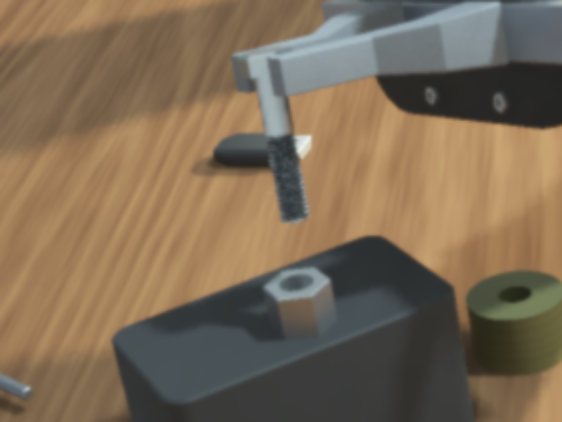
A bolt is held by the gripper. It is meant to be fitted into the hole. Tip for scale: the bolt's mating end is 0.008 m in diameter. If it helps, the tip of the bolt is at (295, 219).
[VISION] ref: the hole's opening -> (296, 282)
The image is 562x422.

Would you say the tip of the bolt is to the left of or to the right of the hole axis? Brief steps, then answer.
Tip at (295, 219), hole at (296, 282)
Gap along the axis ≈ 16.8 mm
Pushed straight in, it lands at (306, 276)
Its miss has a component of 11.1 px to the right
Scale that way ≈ 3.84 px/mm
Offset = 11.1 / 3.84 = 2.9 mm
Final answer: Right
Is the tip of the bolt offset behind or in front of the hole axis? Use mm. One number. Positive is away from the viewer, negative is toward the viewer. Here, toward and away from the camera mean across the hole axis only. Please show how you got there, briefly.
Tip at (295, 219), hole at (296, 282)
Gap along the axis ≈ 16.8 mm
Pushed straight in, it lands at (306, 276)
Its miss has a component of 4.3 px away from the viewer
Scale that way ≈ 1.78 px/mm
Offset = 4.3 / 1.78 = 2.4 mm
Final answer: 2.4
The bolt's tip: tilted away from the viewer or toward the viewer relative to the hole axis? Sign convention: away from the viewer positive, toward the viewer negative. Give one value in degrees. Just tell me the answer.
-13
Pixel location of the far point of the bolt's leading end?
(294, 216)
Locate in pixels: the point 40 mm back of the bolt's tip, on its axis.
(267, 66)
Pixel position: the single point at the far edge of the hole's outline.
(294, 274)
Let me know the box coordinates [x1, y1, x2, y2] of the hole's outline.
[278, 274, 313, 291]
